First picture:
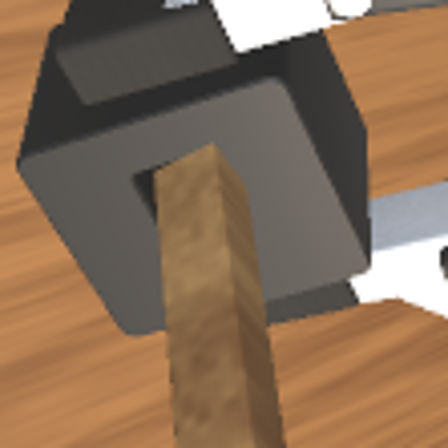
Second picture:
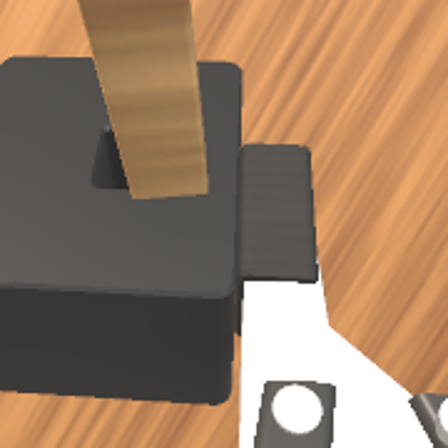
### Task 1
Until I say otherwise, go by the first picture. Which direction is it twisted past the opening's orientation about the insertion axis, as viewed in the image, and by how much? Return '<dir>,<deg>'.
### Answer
counterclockwise,6

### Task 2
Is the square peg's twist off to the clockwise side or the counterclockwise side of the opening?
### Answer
counterclockwise

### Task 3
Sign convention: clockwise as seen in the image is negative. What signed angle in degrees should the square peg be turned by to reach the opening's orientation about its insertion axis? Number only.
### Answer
-6

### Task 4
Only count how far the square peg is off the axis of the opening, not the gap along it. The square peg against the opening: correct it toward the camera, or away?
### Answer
away

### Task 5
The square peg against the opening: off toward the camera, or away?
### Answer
toward the camera

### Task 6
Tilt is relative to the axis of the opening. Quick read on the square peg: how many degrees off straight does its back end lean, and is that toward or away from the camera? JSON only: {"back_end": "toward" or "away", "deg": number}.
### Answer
{"back_end": "toward", "deg": 2}

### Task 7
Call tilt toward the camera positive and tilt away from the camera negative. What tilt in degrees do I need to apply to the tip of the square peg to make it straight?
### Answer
+2°

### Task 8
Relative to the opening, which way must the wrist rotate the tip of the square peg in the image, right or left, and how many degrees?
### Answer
Right, 7 degrees

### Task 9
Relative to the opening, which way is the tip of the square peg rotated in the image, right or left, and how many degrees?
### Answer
Left, 7 degrees

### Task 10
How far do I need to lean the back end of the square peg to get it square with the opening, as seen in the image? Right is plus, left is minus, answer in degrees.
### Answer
-7°

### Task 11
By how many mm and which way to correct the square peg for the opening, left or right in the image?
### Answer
2.0 mm left

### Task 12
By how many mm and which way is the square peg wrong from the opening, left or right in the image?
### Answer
2.0 mm right

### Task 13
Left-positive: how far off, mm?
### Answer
-2.0 mm
